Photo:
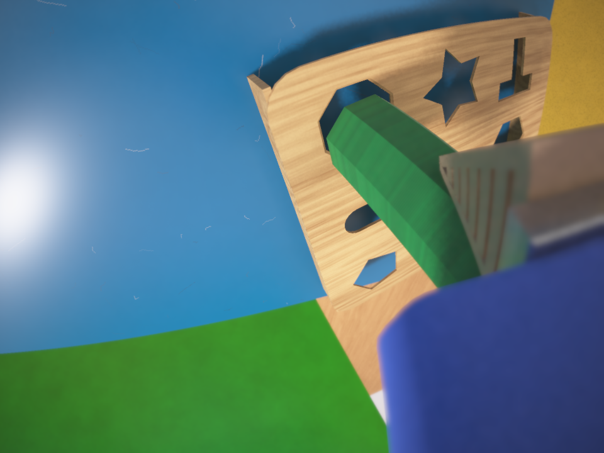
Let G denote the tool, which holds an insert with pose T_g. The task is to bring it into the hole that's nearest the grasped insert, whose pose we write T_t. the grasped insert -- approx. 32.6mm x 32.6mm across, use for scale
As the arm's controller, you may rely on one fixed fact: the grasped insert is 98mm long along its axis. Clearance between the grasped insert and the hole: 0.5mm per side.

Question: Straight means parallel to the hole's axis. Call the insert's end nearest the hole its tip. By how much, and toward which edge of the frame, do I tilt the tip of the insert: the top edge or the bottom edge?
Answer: 3° toward the bottom edge
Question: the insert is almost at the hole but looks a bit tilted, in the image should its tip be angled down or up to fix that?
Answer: its tip should be angled down.
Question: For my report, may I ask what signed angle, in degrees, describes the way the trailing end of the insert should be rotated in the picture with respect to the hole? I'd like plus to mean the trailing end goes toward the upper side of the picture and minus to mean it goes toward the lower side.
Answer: +3°
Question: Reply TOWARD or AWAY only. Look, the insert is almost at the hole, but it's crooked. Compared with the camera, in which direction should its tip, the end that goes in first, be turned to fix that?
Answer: AWAY
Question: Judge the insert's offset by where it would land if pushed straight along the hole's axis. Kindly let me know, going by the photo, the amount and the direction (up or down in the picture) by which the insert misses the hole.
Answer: Down, 3.0 mm
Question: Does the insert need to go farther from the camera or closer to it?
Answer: Closer to the camera, by 1.2 mm.
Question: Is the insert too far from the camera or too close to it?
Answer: Too far from the camera, by 1.2 mm.
